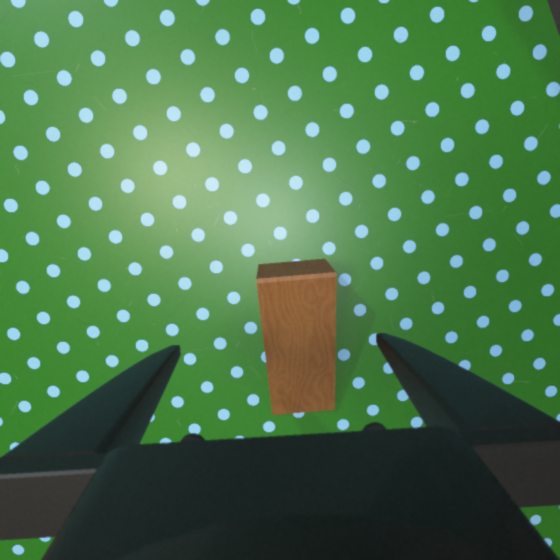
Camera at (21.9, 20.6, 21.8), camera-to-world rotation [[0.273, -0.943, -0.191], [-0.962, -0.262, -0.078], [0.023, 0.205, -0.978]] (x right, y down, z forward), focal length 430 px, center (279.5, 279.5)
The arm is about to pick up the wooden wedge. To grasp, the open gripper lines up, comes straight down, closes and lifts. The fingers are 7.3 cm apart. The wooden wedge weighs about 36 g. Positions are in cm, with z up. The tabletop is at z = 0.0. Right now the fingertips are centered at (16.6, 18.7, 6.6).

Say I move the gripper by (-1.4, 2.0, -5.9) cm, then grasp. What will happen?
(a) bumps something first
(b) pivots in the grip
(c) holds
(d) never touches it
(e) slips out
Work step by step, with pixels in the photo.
Open fingertips: (159, 322) and (302, 314)
Their height above the table: 0.7 cm
Way in: a finger hits the wooden wedge at (306, 323).
Answer: a
